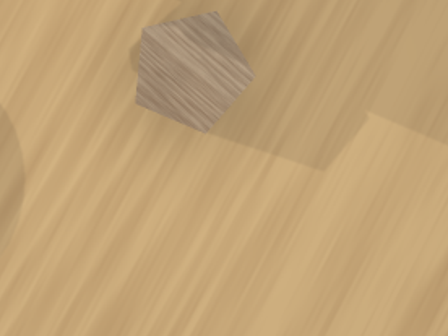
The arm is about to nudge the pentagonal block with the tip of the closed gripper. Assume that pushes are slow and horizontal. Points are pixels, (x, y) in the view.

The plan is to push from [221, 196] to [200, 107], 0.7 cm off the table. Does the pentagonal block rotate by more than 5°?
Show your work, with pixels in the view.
In the view, it goes mostly up.
The center of mass is at [190, 73].
The push's line passes through the center of mass.
Pushing up, through the center of mass, slides it with almost no turn.
Answer: No.
